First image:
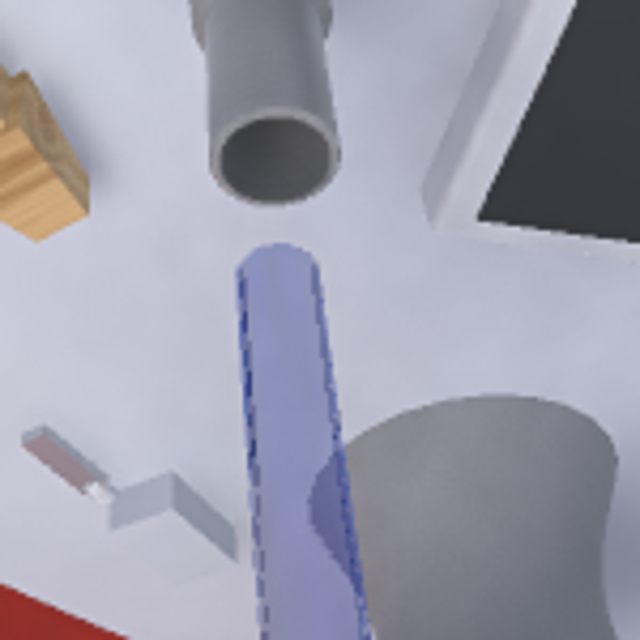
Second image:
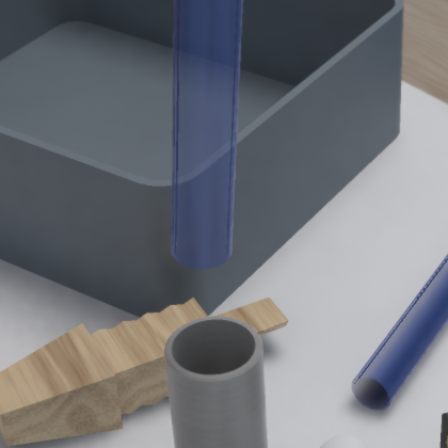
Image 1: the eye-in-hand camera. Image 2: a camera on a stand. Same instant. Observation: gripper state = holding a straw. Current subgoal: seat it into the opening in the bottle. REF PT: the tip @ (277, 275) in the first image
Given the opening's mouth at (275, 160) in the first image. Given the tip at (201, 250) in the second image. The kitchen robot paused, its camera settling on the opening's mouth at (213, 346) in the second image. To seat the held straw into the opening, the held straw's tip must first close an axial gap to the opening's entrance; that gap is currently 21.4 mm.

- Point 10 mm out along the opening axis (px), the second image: (210, 304)
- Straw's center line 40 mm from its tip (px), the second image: (207, 50)
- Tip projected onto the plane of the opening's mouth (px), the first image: (267, 166)
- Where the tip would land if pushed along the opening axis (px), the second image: (208, 342)
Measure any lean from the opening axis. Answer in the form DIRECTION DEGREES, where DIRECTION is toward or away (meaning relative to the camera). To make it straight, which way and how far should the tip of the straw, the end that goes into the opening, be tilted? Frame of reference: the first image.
toward 5
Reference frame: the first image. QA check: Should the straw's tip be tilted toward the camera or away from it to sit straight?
The tip should be tilted 5° toward the camera.
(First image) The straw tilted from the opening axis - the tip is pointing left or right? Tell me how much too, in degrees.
0 deg
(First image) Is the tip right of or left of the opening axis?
Left
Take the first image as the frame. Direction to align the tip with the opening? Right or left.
Right
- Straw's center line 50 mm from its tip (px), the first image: (310, 591)
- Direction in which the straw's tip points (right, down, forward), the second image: [-0.09, 0.80, 0.60]
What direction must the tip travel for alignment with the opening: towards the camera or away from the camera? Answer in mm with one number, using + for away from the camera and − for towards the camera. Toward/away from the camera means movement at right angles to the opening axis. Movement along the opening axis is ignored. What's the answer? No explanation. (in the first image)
-0.9
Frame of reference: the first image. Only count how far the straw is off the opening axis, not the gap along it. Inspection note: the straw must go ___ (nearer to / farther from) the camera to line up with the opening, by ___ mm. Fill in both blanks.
Nearer to, 0.9 mm
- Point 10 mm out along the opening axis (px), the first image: (280, 209)
